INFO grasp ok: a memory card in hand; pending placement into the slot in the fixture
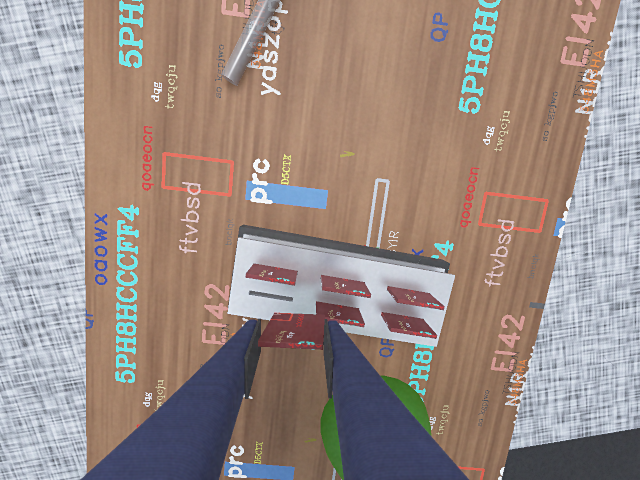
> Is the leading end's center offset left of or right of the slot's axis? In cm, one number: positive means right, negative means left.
1.65

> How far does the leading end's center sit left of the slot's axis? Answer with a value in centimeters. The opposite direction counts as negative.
-1.65

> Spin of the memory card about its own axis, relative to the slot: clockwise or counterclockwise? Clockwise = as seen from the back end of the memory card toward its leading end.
Counterclockwise

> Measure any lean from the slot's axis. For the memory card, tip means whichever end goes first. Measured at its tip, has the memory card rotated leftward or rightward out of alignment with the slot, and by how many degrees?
Rightward, 4.8°

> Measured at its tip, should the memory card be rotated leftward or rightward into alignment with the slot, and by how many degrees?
Leftward, 4.8°

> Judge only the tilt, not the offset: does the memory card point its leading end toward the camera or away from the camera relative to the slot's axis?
Away

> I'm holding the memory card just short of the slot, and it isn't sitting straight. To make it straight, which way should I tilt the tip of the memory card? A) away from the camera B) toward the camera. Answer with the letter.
B
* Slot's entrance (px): (270, 296)
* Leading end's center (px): (299, 315)
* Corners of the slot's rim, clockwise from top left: (248, 290), (293, 297), (292, 301), (248, 294)
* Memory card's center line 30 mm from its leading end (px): (290, 343)
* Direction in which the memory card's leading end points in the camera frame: [0.04, -0.09, 0.99]
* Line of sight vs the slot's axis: 21.2°
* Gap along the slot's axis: 2.38 cm
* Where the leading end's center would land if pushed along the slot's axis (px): (301, 297)
